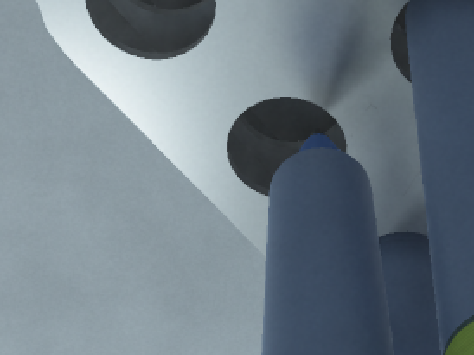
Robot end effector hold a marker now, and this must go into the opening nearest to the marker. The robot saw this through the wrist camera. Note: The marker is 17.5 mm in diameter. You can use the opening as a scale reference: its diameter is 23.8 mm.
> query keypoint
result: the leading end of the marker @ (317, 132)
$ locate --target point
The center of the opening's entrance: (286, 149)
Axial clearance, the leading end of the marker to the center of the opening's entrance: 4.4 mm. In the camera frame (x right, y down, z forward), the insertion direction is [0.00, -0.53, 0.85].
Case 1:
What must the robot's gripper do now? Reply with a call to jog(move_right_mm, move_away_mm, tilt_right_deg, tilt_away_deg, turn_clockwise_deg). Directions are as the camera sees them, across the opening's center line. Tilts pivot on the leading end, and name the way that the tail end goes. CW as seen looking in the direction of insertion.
jog(-5.8, 7.1, -2, 7, 0)

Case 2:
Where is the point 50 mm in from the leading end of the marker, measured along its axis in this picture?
(323, 266)

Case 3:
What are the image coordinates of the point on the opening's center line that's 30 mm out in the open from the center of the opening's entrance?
(279, 240)

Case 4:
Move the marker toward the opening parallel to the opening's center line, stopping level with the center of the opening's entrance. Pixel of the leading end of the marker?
(318, 120)
